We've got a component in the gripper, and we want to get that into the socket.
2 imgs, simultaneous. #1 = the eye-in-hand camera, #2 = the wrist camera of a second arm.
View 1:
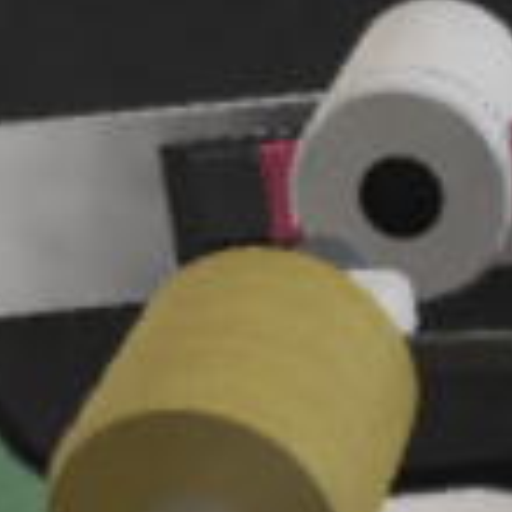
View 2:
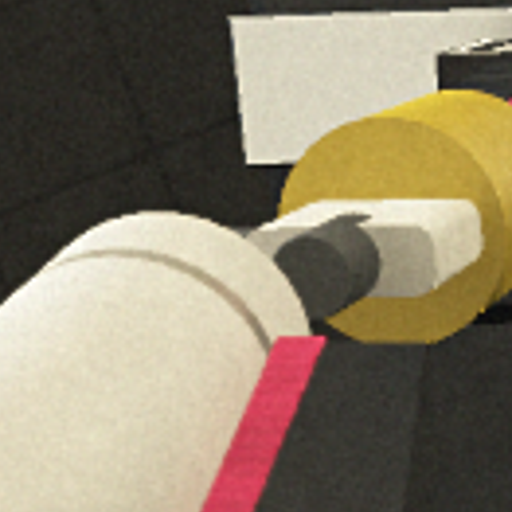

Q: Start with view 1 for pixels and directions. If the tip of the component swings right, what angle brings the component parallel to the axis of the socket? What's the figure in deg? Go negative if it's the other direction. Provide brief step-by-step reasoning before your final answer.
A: Tip at (327, 274)
20 mm back along its center line: (255, 422)
If it were straight, that would be at (284, 369)
The difference has a component of 35.9 px left
At about 20.82 px/mm, that's 35.9 / 20.82 = 1.7 mm
Its rear end leans asin(1.7 / 20) = 5° that way, so its tip points right
Answer: -5
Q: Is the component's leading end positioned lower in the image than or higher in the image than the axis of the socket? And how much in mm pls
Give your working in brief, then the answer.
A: Tip at (327, 274), socket at (400, 197)
Gap along the axis ≈ 13.8 mm
Pushed straight in, it lands at (351, 222)
Its miss has a component of 23.4 px toward the bottom of the picture
Scale that way ≈ 16.65 px/mm
Offset = 23.4 / 16.65 = 1.4 mm
Answer: lower, 1.4 mm
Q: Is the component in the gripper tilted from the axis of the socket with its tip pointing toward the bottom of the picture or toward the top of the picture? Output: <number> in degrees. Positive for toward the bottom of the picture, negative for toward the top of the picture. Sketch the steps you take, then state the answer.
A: Tip at (327, 274)
20 mm back along its center line: (255, 422)
If it were straight, that would be at (284, 369)
The difference has a component of 53.3 px toward the bottom of the picture
At about 20.0 px/mm, that's 53.3 / 20.0 = 2.7 mm
Its rear end leans asin(2.7 / 20) = 8° that way, so its tip points toward the top of the picture
Answer: -8
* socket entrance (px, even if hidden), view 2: (176, 343)
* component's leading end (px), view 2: (309, 278)
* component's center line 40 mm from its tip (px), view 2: (494, 176)
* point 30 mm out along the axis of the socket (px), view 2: (316, 179)
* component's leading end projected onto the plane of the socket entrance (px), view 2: (244, 366)
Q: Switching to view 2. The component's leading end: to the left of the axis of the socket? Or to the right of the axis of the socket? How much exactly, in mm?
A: right, 3.2 mm
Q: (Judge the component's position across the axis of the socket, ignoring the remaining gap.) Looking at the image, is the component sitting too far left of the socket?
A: No
